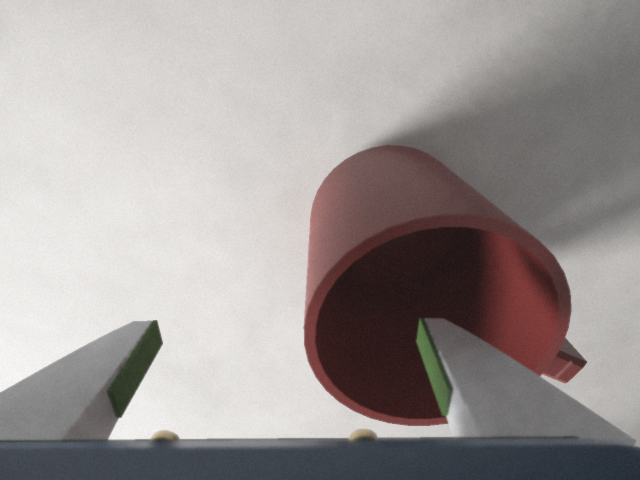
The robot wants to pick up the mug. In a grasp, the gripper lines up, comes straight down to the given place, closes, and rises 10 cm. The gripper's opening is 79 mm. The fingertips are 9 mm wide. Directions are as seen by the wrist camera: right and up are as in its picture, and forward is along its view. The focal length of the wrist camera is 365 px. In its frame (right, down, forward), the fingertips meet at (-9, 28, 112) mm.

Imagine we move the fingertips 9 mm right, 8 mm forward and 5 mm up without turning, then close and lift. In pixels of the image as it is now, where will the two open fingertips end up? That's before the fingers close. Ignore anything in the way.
(196, 309) and (437, 307)

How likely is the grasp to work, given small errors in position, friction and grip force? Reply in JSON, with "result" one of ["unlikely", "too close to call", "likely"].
{"result": "likely"}
